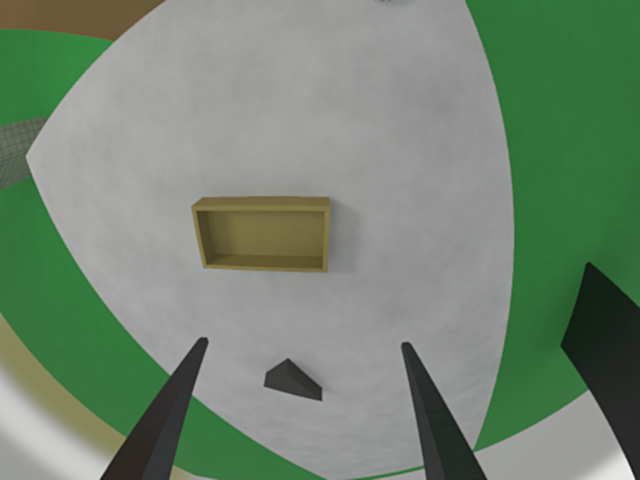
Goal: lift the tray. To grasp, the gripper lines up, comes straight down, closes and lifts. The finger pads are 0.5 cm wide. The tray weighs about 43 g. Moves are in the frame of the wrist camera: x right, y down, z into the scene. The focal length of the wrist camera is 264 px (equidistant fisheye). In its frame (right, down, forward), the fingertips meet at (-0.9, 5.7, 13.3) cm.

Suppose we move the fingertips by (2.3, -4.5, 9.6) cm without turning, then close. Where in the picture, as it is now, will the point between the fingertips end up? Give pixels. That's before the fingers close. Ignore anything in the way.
(335, 253)

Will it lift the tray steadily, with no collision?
Yes

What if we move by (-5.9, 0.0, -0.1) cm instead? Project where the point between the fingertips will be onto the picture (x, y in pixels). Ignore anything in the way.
(198, 340)

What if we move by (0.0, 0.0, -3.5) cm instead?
(297, 378)

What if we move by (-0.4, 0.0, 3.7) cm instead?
(300, 324)

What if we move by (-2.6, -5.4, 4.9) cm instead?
(269, 244)

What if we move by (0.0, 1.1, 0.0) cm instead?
(302, 364)

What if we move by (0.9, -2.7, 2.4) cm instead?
(319, 289)

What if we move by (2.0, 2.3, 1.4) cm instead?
(337, 370)

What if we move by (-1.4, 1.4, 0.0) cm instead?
(277, 368)
